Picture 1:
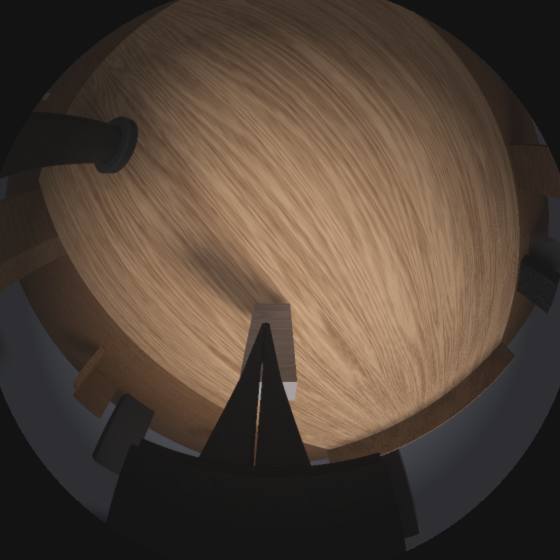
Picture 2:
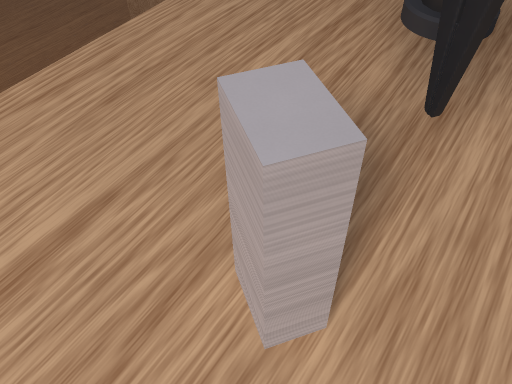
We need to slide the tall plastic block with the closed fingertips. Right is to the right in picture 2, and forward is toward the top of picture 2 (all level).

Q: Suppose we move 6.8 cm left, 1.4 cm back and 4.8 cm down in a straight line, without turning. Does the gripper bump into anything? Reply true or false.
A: true
